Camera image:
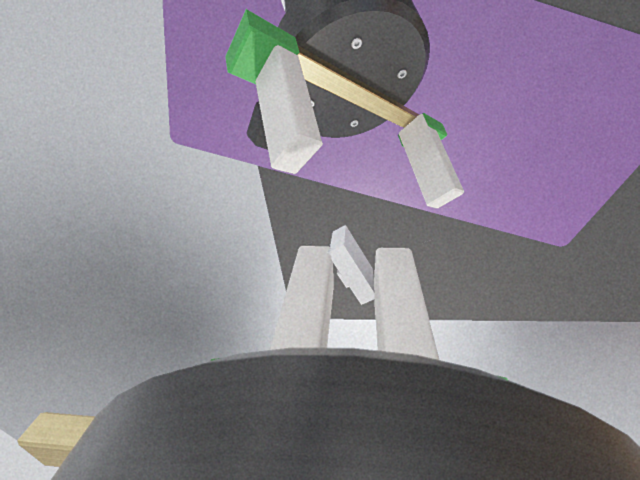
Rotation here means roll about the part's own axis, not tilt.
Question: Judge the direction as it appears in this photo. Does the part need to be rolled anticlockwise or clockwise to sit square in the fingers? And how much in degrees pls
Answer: 30.4° clockwise
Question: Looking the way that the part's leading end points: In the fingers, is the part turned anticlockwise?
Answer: yes
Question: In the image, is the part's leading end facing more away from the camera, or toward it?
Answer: away
